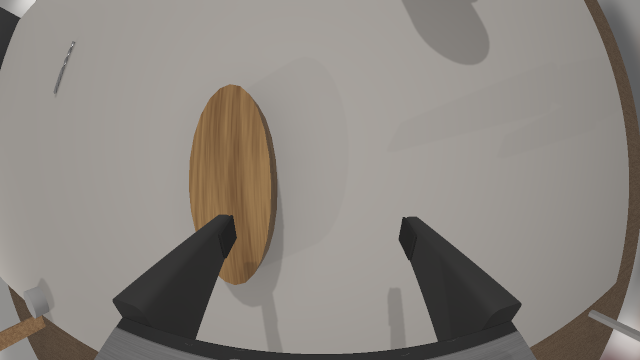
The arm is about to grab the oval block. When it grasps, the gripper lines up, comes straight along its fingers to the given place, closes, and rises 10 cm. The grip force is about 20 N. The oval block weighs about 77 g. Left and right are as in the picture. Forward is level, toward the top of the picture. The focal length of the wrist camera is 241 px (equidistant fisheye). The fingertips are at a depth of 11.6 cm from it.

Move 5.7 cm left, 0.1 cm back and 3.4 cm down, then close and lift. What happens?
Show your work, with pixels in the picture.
Open fingertips: (178, 215) and (294, 221)
Their height above the table: 1.2 cm
Way in: clear.
The fingers overlap it by 1.4 cm from their tips.
Width at the pads: 5.2 cm
Once gripped, the pads press on it about 5° from head-on.
Weight: about 77 g
Center of mass: (233, 184)
The pads can hold that.
Answer: It's held firmly, and lifts cleanly.

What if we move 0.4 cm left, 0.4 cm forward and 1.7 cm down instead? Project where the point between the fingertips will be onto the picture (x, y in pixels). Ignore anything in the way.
(310, 217)

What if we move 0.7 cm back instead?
(317, 243)

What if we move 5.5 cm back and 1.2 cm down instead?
(317, 313)
